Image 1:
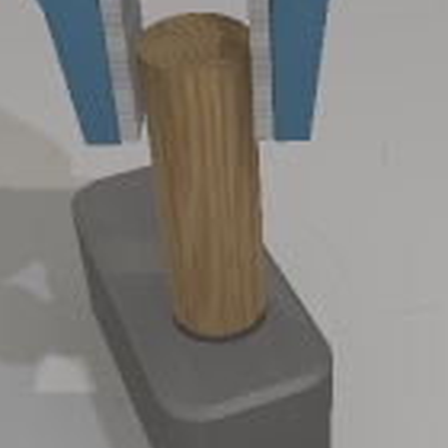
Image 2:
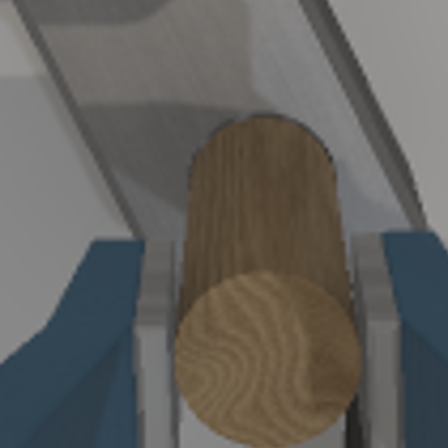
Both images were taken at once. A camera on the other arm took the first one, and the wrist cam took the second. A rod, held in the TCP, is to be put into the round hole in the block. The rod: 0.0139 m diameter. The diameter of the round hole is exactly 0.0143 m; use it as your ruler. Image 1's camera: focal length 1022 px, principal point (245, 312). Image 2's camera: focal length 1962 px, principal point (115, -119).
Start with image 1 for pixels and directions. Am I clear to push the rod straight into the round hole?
Yes. It's lined up and straight, so push it straight in.

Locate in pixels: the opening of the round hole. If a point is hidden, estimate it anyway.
(219, 309)

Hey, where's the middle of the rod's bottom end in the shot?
(219, 302)

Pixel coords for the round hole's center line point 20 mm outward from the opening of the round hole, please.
(210, 202)

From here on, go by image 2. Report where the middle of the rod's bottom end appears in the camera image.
(262, 187)

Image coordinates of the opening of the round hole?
(262, 183)

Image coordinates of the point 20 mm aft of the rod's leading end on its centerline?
(264, 258)

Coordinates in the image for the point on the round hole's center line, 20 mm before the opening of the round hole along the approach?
(265, 252)

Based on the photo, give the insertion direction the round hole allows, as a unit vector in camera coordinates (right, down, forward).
[0.06, -0.15, 0.99]

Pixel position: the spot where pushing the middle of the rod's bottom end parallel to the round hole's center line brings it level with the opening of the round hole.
(262, 183)

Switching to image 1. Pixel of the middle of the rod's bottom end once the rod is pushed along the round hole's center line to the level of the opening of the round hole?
(219, 309)

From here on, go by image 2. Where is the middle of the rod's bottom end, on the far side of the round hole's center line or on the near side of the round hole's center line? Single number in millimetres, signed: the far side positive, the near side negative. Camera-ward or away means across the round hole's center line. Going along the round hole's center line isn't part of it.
0.0
